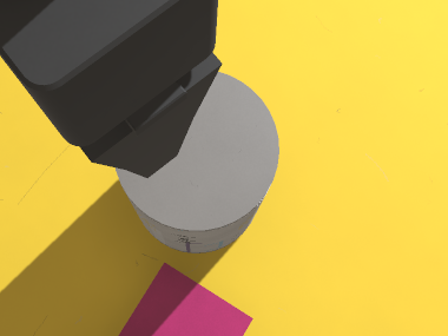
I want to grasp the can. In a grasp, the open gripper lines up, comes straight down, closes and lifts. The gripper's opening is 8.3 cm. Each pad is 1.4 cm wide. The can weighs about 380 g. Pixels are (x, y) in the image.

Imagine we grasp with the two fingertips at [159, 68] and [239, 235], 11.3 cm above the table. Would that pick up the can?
No.
